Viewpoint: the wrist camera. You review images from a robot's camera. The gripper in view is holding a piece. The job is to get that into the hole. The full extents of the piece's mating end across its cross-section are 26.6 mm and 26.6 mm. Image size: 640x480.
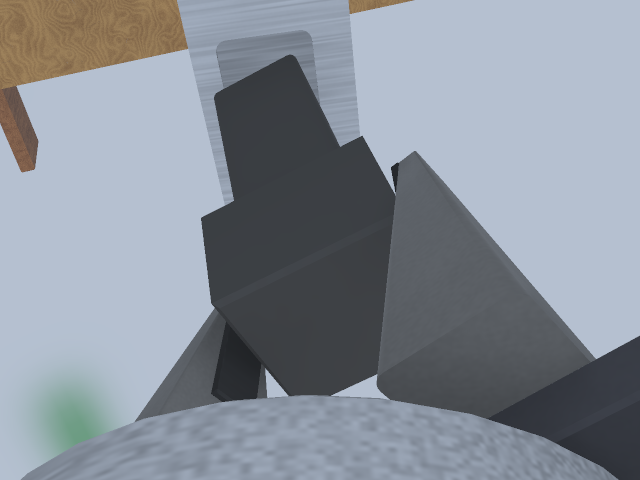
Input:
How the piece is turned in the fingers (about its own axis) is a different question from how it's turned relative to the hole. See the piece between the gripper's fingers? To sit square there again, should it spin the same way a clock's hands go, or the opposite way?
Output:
It should spin the opposite way to a clock's hands, by 18.3°.
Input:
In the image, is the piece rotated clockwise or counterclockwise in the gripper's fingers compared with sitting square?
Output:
clockwise
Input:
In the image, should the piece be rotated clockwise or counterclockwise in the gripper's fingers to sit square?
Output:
counterclockwise
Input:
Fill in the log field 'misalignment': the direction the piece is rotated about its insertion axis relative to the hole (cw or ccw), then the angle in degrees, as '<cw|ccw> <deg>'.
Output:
ccw 18.0
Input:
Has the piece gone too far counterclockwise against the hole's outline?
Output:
Yes
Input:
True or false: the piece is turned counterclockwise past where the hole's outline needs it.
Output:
True
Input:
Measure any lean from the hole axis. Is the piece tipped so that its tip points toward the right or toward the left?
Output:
Its tip points toward the left.
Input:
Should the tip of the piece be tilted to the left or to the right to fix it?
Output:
The tip should be tilted to the right.
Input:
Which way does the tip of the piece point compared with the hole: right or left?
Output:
Left
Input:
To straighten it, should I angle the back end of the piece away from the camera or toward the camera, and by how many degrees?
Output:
Toward the camera, 3.3 degrees
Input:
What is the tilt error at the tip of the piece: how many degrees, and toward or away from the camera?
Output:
3.3° toward the camera
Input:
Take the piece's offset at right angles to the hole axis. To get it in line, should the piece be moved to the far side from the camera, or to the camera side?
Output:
To the camera side, 4 mm.
